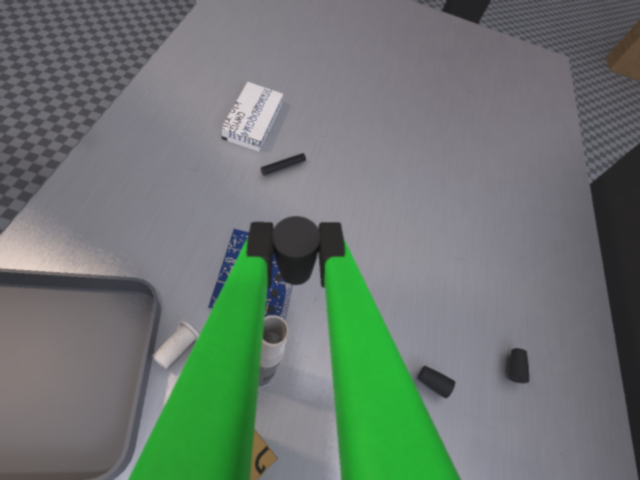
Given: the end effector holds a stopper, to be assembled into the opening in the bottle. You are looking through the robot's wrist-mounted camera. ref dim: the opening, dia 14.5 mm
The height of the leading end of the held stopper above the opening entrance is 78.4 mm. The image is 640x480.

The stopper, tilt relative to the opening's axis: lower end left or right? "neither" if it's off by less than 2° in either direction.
Right
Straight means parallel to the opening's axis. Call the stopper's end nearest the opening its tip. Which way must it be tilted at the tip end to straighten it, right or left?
left
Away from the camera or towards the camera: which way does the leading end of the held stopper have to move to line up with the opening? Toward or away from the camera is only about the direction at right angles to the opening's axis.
Away
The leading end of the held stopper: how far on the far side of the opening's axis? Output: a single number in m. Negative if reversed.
-0.0041
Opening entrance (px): (273, 330)
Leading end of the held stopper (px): (296, 270)
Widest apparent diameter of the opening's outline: 28 px
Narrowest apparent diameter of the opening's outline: 27 px
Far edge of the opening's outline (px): (277, 317)
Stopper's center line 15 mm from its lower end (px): (296, 250)
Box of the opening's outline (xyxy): [259, 317, 287, 343]
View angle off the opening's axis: 20°
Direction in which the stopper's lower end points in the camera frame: [-0.05, 0.52, 0.86]
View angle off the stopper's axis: 27°
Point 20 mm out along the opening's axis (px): (277, 316)
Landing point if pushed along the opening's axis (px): (272, 338)
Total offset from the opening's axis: 0.0043 m
